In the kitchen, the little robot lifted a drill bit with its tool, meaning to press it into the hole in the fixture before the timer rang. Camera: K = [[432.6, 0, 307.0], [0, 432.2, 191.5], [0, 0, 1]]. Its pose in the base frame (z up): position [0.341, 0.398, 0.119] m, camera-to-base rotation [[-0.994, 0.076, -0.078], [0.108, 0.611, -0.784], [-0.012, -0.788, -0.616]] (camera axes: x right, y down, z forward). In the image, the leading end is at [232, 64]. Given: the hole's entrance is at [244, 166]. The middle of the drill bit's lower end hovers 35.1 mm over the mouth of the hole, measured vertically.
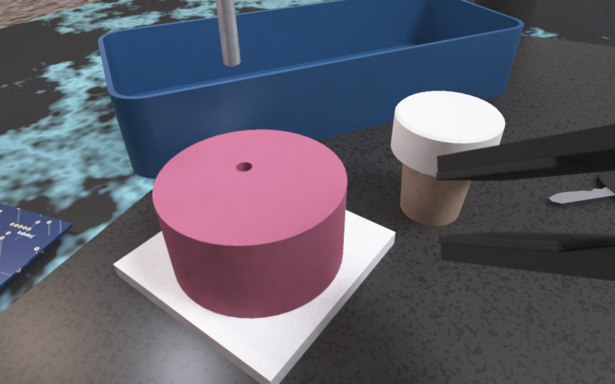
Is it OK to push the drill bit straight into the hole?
Yes. It's lined up and straight, so guide it straight in.
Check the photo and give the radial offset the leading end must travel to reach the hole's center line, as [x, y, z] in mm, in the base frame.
[0.3, -0.2, 0.0]
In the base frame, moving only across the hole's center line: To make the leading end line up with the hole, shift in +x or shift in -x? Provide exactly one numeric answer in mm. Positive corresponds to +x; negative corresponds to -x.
+0.3
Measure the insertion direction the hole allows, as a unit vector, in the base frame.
[0.00, 0.00, -1.00]
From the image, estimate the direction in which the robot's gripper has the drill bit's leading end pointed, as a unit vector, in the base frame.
[0.00, 0.01, -1.00]
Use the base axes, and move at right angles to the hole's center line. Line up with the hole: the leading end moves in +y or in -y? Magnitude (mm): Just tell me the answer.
0.2 mm -y
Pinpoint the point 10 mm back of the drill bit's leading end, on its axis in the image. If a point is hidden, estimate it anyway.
[228, 27]
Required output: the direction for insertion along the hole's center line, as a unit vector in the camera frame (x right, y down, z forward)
[0.01, 0.79, 0.62]
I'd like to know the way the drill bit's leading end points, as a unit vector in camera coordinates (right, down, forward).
[0.01, 0.79, 0.61]
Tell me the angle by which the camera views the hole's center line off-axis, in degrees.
56
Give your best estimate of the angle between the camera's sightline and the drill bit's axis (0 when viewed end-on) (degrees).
69
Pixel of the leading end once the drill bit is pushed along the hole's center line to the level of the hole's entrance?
[245, 167]
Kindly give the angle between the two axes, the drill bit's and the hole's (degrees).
0
